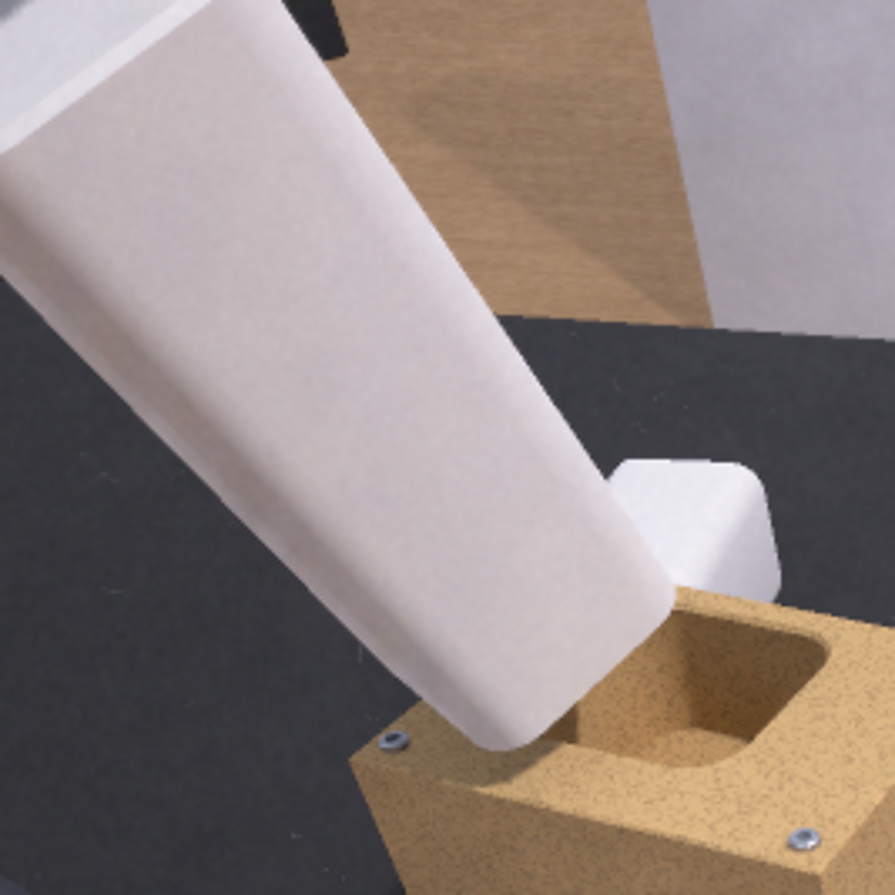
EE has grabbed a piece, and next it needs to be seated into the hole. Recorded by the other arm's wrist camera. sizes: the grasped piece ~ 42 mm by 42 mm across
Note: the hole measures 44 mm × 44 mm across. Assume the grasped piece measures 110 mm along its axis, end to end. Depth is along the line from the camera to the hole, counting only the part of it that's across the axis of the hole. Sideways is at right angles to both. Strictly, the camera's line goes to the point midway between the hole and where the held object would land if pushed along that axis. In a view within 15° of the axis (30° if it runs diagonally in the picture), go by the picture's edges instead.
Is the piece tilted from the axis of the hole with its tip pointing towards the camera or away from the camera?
away

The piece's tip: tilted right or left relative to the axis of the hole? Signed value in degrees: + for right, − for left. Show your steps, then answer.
Tip at (529, 624)
50 mm back along its center line: (347, 403)
If it were straight, that would be at (432, 326)
The difference has a component of 101.1 px left
At about 7.43 px/mm, that's 101.1 / 7.43 = 13.6 mm
Its top leans asin(13.6 / 50) = 16° that way, so its tip points right
=> +16

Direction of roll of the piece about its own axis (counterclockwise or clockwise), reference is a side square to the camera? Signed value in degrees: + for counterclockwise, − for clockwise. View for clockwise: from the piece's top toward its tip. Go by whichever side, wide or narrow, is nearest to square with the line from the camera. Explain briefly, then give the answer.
Across its tip, its midline runs from (439, 704) to (615, 546)
Square to the camera, that would run from (430, 694) to (625, 555)
So it's rolled about 9° counterclockwise
=> +9

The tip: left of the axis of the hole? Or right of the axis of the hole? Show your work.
Tip at (529, 624), hole at (674, 679)
Gap along the axis ≈ 16.2 mm
Pushed straight in, it lands at (555, 705)
Its miss has a component of 121.5 px left
Scale that way ≈ 5.92 px/mm
Offset = 121.5 / 5.92 = 20.5 mm
=> left

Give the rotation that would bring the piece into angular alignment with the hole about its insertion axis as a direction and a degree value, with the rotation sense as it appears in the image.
anticlockwise 23 deg

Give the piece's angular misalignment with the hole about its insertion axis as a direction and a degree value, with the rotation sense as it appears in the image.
clockwise 23 deg
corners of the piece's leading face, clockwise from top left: (373, 647), (547, 496), (688, 599), (509, 763)
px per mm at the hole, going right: 5.8
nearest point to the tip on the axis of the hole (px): (652, 598)
